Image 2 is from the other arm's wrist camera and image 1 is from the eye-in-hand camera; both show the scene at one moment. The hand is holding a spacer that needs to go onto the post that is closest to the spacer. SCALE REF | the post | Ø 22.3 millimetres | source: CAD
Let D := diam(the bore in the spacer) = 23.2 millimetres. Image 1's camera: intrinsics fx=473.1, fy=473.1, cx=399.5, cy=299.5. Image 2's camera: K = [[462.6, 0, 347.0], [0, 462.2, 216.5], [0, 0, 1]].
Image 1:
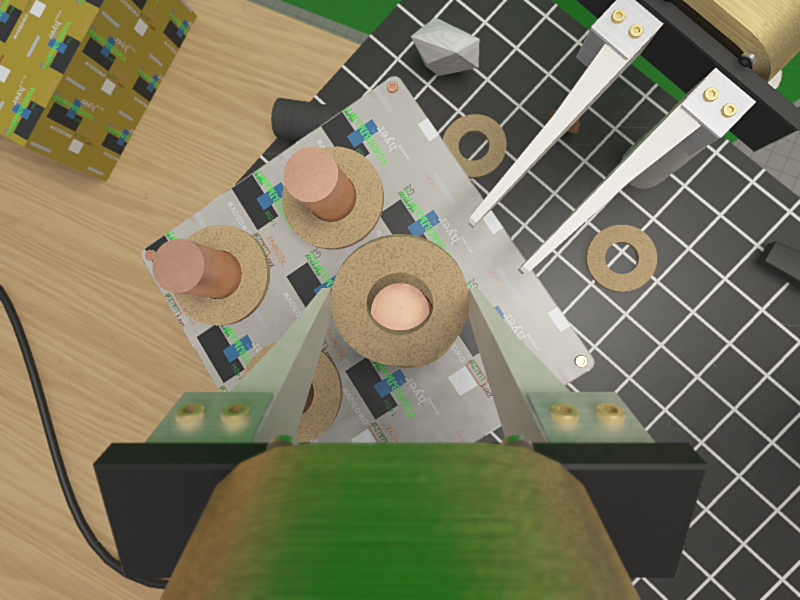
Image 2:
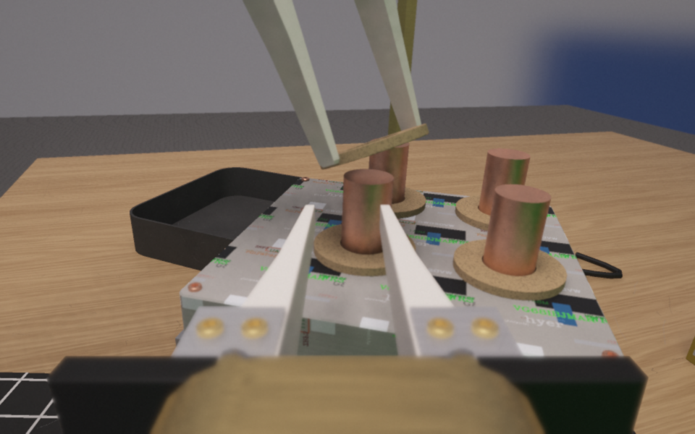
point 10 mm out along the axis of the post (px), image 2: (370, 154)
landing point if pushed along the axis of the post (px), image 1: (403, 302)
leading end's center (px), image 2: (374, 151)
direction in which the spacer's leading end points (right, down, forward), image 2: [0.32, 0.93, 0.16]
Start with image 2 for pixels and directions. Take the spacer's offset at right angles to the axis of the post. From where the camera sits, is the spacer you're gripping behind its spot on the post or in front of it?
In front
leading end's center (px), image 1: (399, 300)
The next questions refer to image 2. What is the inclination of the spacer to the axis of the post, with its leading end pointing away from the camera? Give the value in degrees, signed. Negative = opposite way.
-12
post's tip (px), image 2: (368, 176)
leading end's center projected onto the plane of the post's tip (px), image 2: (372, 179)
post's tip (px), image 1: (399, 312)
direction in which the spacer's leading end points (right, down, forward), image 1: [0.00, -0.36, 0.93]
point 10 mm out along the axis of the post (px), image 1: (396, 311)
